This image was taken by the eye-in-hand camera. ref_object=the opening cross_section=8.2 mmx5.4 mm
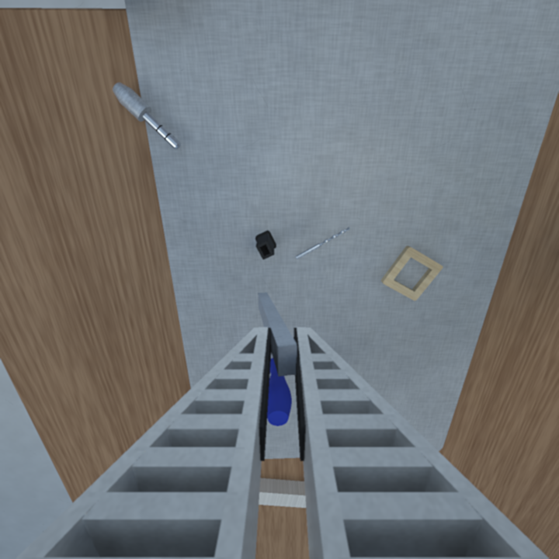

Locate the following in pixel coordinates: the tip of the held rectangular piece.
(262, 299)

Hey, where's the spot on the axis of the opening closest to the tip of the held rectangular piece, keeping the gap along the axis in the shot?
(259, 301)

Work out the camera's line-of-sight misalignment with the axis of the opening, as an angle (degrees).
17

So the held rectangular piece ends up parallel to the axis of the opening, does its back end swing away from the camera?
yes

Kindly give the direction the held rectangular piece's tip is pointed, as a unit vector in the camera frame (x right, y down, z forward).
[-0.16, -0.10, 0.98]

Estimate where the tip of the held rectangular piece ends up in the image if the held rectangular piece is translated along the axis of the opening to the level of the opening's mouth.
(266, 249)

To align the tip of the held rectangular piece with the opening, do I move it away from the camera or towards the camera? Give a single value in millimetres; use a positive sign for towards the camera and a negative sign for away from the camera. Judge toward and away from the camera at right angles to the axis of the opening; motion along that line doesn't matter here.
-1.2

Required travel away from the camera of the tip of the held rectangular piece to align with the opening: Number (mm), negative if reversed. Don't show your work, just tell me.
1.2

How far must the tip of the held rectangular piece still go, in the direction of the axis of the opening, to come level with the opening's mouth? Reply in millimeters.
Can't tell exactly at this size: probably 72 to 94 mm. A closer look would settle it.

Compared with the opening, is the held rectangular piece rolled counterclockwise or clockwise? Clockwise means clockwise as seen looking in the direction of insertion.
clockwise

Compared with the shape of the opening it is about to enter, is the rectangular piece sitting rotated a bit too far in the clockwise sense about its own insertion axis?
Yes

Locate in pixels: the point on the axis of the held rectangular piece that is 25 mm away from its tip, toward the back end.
(268, 312)

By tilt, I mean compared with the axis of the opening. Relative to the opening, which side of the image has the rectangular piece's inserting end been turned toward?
Left

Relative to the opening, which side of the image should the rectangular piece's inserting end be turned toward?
Right

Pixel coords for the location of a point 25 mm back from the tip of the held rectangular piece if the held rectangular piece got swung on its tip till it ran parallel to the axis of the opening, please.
(260, 329)

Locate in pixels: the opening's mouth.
(265, 250)
